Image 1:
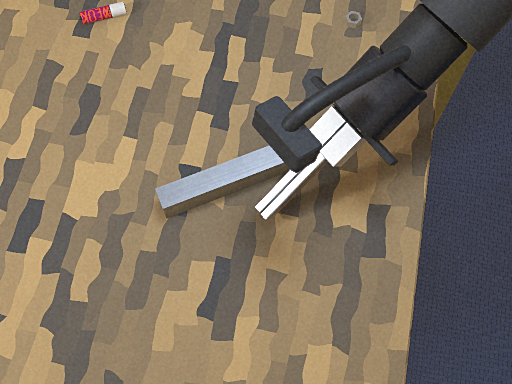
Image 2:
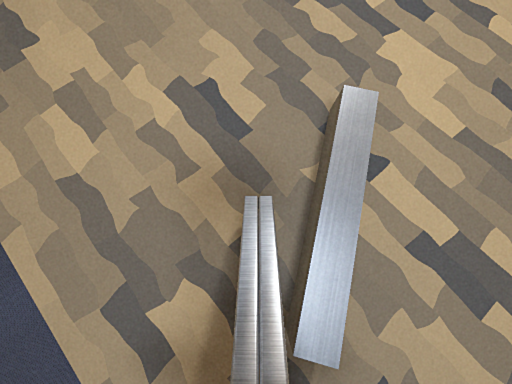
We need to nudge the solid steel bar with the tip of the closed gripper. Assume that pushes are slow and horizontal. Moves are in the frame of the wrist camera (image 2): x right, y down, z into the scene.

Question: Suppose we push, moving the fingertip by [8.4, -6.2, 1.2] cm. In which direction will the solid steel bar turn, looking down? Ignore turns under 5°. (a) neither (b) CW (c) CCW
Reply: b
